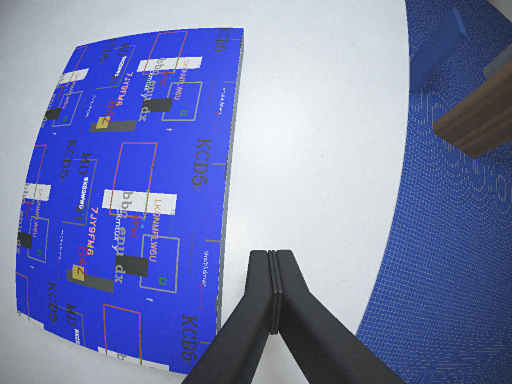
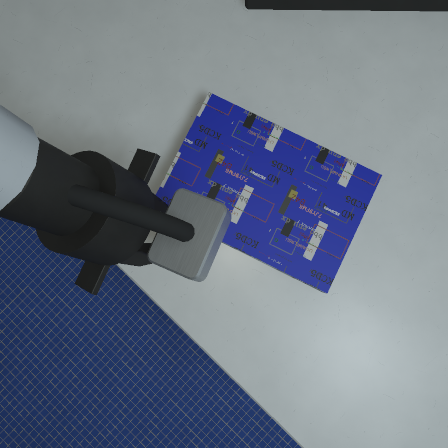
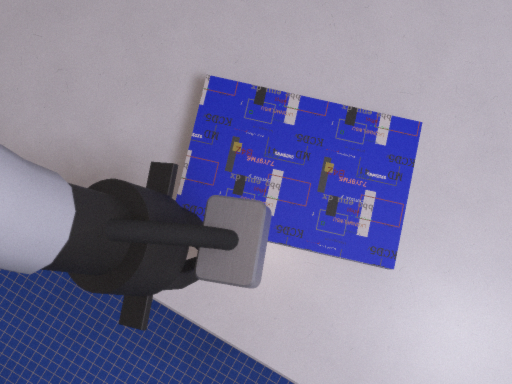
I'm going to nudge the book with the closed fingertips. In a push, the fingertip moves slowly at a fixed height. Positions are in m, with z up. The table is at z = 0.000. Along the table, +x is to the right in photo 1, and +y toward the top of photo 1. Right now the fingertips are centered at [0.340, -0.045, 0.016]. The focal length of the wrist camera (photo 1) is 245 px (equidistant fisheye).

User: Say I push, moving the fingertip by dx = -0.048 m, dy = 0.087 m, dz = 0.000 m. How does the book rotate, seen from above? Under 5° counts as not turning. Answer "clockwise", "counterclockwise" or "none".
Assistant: counterclockwise

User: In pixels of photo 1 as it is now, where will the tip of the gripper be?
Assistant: [182, 106]
